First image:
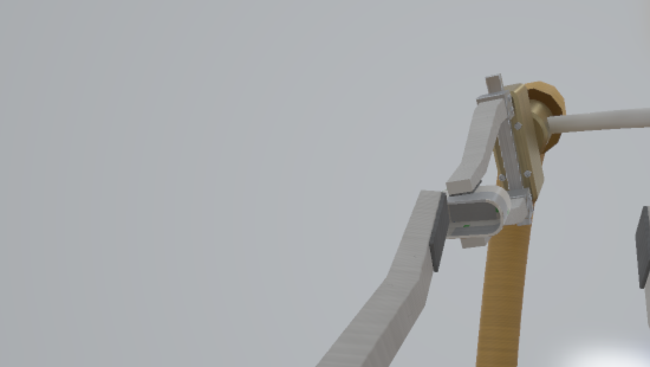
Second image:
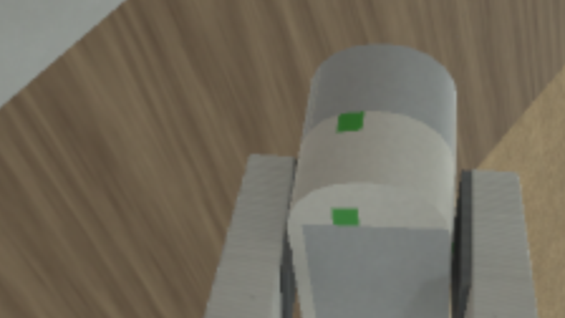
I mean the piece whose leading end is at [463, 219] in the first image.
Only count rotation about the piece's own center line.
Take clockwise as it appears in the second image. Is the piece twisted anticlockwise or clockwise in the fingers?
Anticlockwise
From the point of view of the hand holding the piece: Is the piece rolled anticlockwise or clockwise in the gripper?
Anticlockwise
